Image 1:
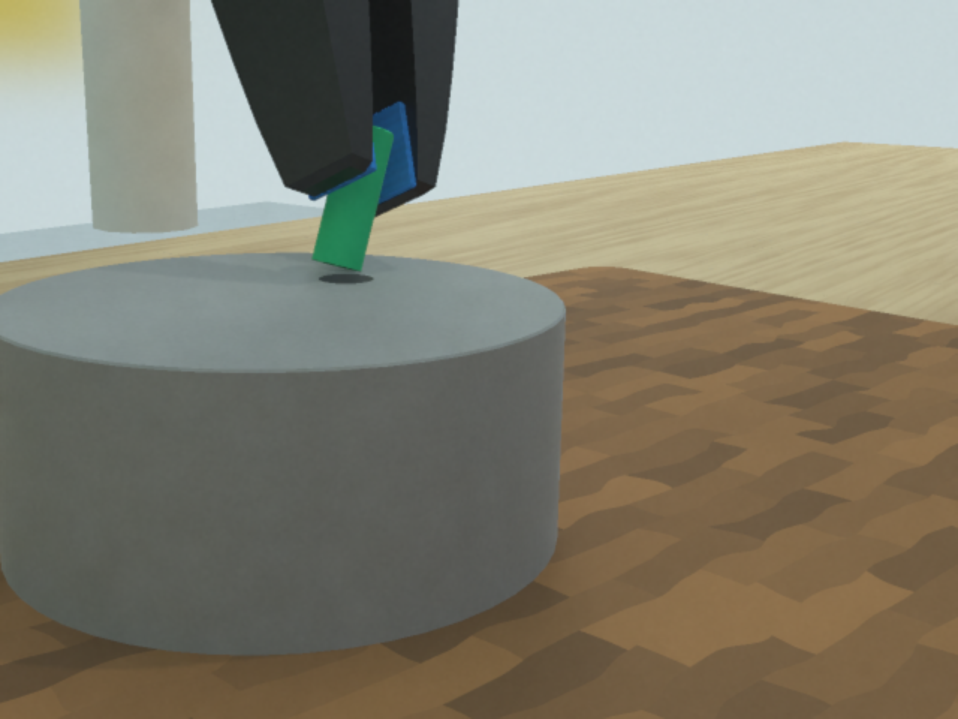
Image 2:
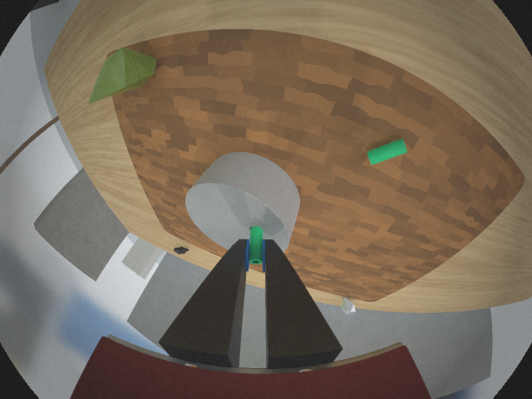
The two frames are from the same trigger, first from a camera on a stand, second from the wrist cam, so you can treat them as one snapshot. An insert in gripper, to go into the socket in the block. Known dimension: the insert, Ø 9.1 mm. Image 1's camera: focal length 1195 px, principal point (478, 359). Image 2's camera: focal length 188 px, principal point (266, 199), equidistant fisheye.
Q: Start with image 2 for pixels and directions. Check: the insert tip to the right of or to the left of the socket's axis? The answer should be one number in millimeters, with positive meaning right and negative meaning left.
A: 1

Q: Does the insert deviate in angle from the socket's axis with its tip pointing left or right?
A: Left

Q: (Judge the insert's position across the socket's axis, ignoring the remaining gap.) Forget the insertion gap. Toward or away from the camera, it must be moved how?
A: Away from the camera

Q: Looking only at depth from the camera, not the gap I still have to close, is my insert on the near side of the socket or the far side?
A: It's on the near side.
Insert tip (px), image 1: (336, 265)
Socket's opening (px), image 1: (346, 278)
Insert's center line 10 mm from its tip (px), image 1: (349, 210)
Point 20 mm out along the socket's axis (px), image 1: (345, 163)
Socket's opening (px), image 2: (255, 231)
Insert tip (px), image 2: (256, 230)
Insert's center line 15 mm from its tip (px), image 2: (256, 248)
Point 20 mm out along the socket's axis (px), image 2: (245, 253)
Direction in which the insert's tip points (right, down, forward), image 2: [0.00, -0.74, 0.68]
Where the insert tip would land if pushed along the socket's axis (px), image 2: (257, 228)
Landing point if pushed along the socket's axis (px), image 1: (336, 274)

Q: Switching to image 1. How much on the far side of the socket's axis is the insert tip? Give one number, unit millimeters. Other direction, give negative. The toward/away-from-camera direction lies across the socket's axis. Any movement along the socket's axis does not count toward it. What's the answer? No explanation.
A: 4

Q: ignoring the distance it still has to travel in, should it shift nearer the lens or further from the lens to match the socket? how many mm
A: nearer the lens, 4 mm

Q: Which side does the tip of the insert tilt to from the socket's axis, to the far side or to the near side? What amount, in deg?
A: 12 deg to the near side

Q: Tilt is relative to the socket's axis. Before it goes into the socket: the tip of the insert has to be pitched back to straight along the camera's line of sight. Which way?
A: Away from the lens
